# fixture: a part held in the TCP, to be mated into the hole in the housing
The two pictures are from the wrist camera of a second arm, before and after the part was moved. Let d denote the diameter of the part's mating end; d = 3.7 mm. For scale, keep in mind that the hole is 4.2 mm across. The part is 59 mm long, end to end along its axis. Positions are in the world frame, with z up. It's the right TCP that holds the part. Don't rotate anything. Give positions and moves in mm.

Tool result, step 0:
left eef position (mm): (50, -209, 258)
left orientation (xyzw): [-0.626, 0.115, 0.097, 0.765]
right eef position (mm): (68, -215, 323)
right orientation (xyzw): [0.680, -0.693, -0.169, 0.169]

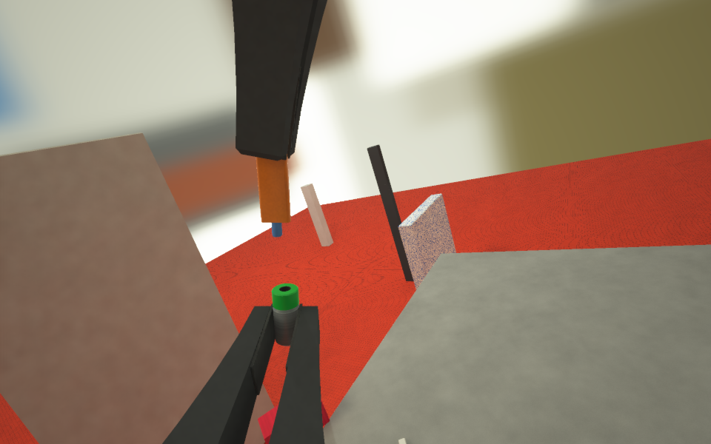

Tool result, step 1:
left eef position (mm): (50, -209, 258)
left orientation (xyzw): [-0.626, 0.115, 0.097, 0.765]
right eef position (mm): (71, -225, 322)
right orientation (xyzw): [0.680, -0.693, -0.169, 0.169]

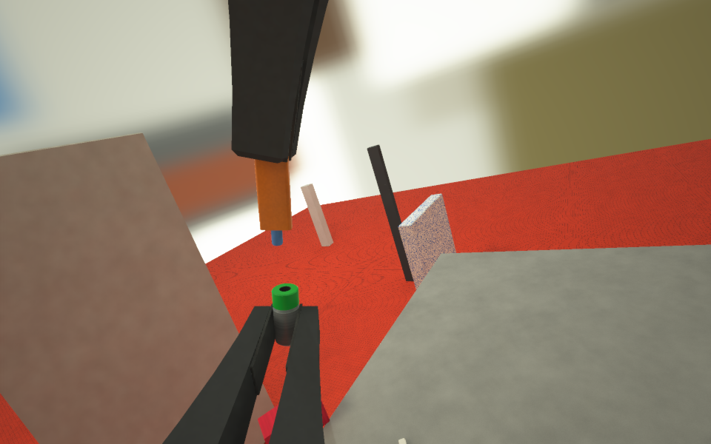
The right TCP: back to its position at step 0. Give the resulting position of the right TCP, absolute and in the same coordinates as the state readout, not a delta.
(68, -215, 323)
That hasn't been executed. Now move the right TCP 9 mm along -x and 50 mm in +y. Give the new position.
(62, -175, 322)
